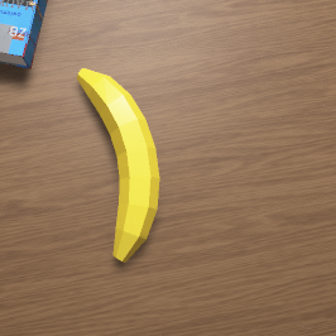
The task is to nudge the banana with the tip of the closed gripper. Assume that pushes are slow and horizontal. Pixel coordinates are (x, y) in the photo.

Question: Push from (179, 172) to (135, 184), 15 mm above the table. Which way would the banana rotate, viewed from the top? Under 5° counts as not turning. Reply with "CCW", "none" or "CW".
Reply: CW
